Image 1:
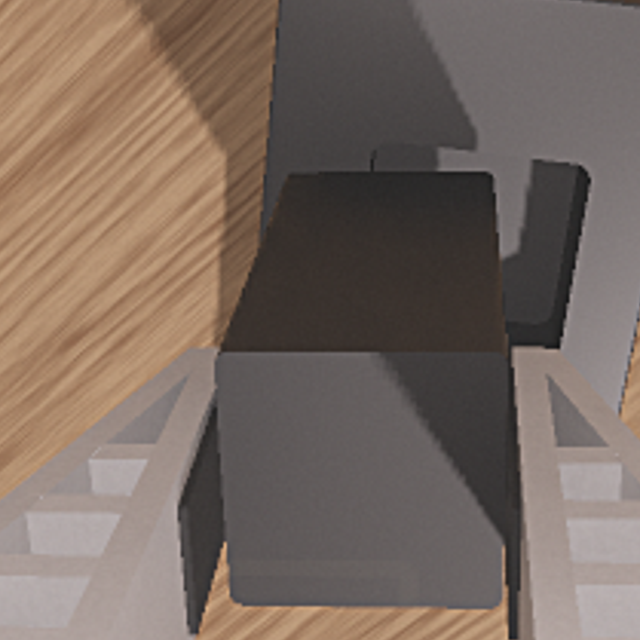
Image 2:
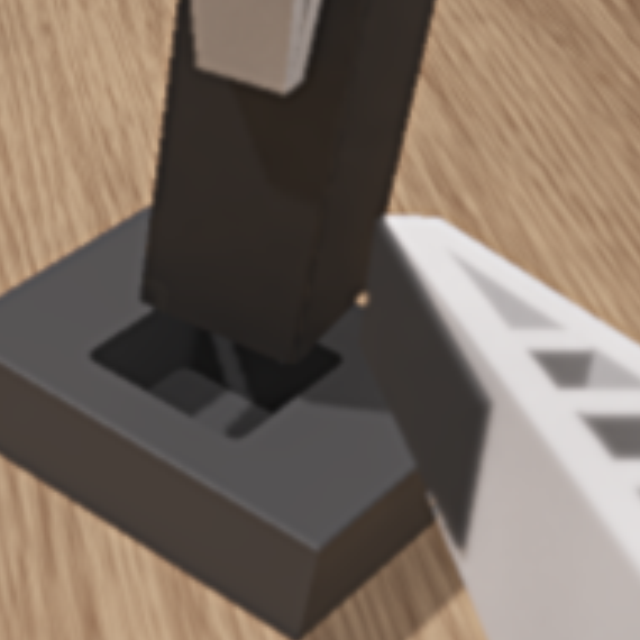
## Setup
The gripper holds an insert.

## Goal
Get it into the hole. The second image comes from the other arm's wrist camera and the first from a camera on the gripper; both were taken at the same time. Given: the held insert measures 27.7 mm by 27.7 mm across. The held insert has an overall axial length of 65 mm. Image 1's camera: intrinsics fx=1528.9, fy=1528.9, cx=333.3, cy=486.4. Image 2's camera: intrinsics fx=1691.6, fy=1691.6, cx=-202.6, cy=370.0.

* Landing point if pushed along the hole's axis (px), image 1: [392, 256]
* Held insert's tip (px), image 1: [390, 272]
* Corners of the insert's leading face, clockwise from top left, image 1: [284, 172], [494, 170], [491, 367], [292, 367]
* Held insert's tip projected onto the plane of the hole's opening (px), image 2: [249, 326]
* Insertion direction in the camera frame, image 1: [0.08, -0.44, 0.89]
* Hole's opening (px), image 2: [215, 357]
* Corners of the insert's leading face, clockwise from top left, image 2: [135, 300], [220, 224], [374, 283], [293, 366]
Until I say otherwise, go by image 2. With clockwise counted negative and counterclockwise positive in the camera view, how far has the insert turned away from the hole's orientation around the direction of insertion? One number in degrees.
+7°
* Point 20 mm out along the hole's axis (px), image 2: [232, 253]
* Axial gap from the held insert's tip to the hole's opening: 7.1 mm
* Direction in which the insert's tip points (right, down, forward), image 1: [0.07, -0.44, 0.89]
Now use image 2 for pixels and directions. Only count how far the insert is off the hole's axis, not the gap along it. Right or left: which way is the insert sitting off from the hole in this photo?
right
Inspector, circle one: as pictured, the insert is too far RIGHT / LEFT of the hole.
Right
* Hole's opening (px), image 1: [467, 258]
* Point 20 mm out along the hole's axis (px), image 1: [468, 306]
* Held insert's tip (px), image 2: [255, 291]
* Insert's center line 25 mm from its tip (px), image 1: [381, 337]
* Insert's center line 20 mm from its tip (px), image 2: [274, 186]
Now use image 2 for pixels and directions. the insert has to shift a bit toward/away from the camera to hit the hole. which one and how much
toward, 9.6 mm
